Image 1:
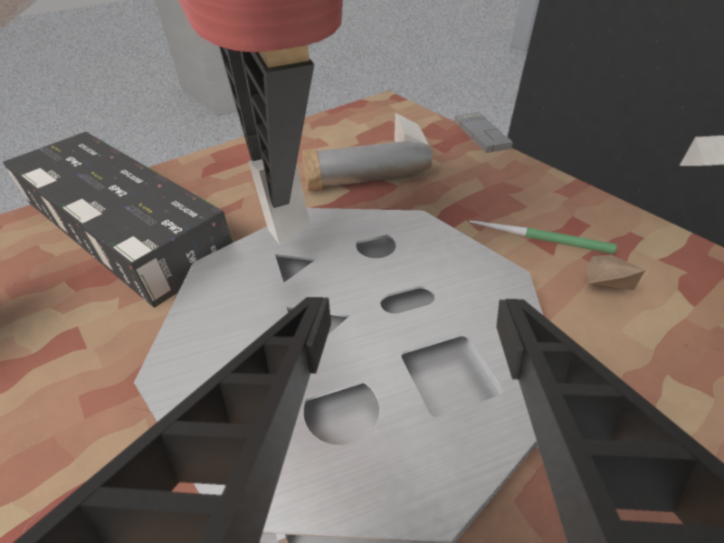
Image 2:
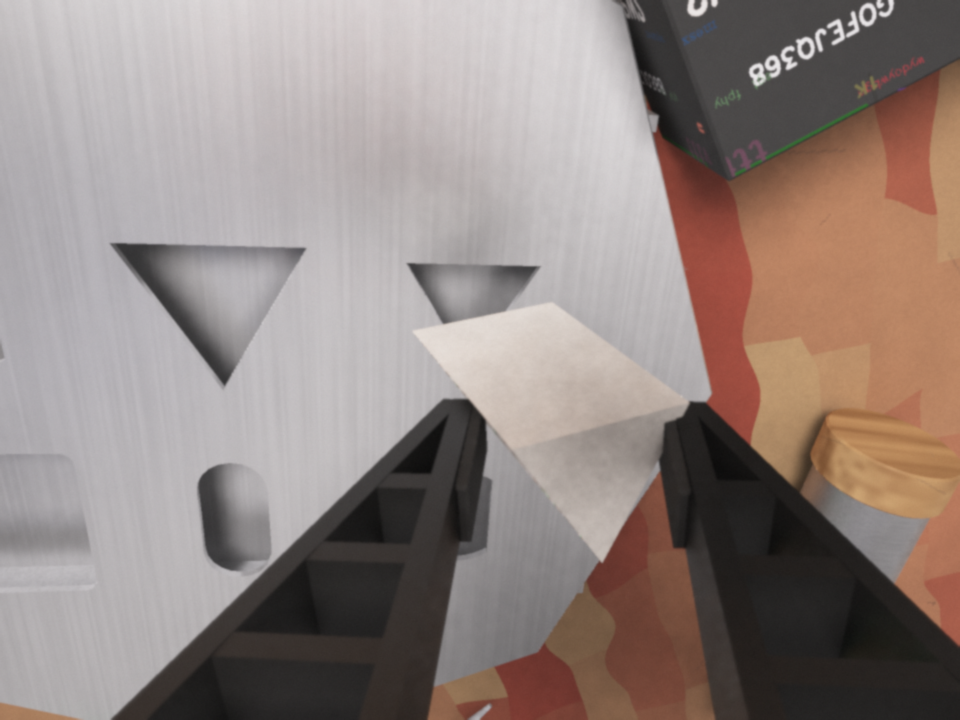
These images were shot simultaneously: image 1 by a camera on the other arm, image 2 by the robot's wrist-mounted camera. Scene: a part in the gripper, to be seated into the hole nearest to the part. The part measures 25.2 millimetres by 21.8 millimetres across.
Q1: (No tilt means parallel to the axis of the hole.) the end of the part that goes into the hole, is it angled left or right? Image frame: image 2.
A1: left
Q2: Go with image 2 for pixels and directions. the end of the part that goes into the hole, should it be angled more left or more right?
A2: right
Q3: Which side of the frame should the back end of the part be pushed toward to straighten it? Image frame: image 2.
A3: Left
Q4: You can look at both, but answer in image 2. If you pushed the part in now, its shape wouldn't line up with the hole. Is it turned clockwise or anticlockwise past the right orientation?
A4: It's turned anticlockwise past it.
